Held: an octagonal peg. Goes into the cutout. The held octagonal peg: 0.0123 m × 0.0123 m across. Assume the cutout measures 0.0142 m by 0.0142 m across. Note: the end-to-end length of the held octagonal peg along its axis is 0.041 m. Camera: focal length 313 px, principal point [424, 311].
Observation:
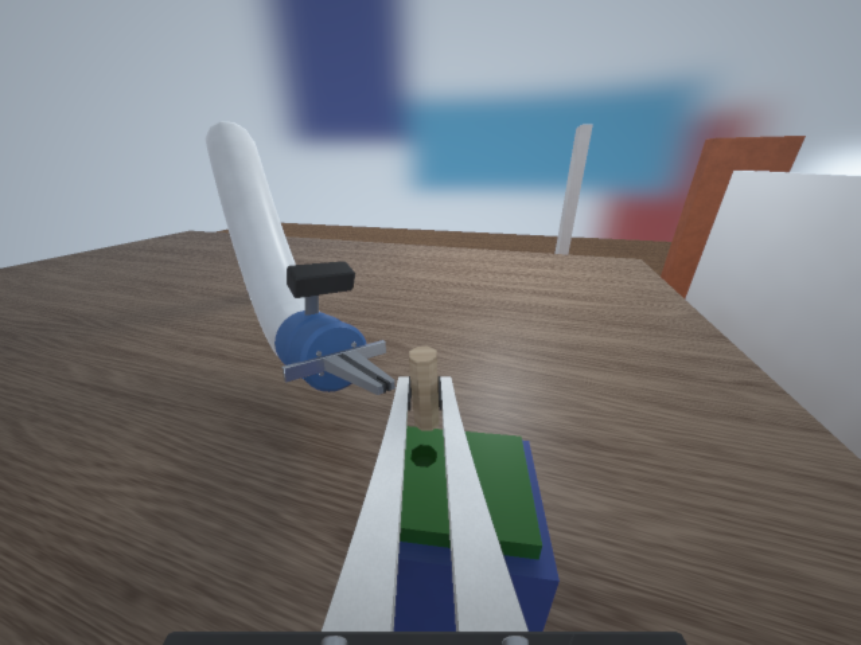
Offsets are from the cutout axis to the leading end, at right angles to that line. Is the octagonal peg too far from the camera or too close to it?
Too close to the camera, by 4.1 mm.

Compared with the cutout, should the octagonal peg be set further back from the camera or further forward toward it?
Further back

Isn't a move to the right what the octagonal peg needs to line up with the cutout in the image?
No

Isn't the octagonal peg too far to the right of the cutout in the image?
Yes

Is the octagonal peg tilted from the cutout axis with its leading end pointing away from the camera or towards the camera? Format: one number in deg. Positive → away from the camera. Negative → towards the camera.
1
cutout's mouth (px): [423, 455]
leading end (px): [427, 421]
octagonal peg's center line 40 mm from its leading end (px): [422, 356]
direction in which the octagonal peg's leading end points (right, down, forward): [0.05, 0.89, 0.45]
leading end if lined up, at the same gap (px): [423, 415]
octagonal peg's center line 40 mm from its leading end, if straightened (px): [426, 354]
